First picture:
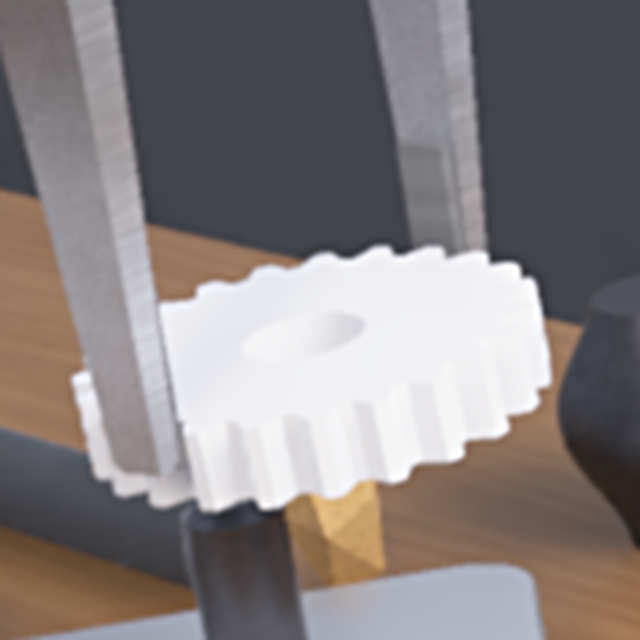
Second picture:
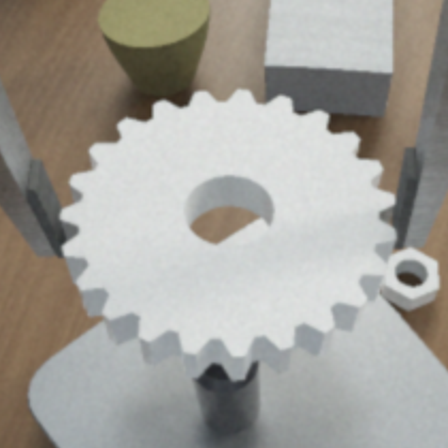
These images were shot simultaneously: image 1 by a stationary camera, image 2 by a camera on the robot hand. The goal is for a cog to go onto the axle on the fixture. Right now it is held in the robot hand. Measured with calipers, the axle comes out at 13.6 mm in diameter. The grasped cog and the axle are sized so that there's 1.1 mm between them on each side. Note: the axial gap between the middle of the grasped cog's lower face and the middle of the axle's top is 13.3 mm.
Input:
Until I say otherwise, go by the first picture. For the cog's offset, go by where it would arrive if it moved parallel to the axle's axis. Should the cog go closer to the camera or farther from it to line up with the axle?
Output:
Farther
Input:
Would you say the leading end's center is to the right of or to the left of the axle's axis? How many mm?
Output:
right, 13.4 mm
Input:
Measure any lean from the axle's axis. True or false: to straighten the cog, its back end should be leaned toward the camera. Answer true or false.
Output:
false
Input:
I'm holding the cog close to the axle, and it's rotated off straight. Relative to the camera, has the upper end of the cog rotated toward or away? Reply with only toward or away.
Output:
toward
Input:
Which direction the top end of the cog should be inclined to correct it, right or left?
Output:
It should be inclined to the right.
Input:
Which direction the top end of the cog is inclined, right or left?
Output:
It is inclined to the left.
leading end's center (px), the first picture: (321, 411)
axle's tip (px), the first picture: (229, 496)
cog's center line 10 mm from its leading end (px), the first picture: (305, 338)
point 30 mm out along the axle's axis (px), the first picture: (187, 277)
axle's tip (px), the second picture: (223, 357)
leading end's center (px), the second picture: (228, 239)
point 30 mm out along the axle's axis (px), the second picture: (213, 282)
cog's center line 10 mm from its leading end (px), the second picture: (229, 210)
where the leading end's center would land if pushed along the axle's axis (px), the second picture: (231, 274)
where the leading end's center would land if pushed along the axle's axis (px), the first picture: (339, 510)
